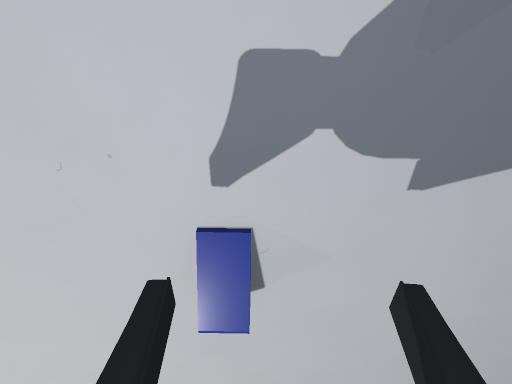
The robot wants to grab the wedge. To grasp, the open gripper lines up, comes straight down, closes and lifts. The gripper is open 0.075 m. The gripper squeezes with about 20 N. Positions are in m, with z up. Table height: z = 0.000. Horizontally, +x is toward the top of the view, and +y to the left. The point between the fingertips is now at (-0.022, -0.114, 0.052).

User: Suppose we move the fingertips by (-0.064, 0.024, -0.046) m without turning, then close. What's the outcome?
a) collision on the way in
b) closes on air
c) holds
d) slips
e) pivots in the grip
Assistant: c

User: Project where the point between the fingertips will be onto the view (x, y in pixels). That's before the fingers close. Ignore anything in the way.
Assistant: (231, 292)
